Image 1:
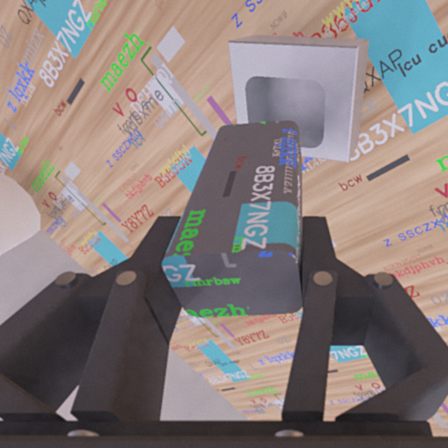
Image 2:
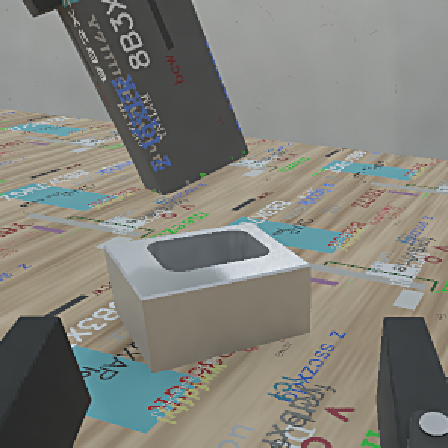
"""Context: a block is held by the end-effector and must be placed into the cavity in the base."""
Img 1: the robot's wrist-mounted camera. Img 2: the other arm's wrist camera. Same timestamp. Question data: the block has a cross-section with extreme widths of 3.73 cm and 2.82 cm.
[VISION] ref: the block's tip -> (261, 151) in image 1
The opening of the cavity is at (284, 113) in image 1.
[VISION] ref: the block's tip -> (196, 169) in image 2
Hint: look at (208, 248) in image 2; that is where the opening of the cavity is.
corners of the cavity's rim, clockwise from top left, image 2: (142, 243), (241, 227), (276, 254), (168, 274)
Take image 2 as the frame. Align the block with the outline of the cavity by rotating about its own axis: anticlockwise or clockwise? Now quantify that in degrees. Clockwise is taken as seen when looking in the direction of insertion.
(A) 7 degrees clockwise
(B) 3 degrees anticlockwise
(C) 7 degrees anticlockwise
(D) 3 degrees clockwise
D
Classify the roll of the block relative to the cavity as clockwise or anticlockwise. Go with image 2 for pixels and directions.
anticlockwise
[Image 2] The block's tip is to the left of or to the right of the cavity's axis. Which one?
left
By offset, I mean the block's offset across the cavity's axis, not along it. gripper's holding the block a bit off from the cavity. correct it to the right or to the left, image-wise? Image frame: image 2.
to the right
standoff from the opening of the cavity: 28.1 mm
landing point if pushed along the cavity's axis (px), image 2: (202, 240)
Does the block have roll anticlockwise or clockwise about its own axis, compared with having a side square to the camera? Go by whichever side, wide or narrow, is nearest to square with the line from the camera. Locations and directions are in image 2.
anticlockwise
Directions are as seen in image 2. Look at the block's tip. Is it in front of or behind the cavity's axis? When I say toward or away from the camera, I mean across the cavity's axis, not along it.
behind
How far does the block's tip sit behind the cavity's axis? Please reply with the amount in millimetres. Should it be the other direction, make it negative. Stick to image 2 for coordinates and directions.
10.0
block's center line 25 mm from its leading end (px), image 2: (167, 103)
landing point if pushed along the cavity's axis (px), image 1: (282, 132)
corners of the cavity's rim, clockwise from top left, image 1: (243, 75), (326, 80), (323, 150), (249, 140)
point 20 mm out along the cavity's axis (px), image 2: (204, 198)
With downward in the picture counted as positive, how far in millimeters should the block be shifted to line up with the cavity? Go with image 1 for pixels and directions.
-10.2 mm
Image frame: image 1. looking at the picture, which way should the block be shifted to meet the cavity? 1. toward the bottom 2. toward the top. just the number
2
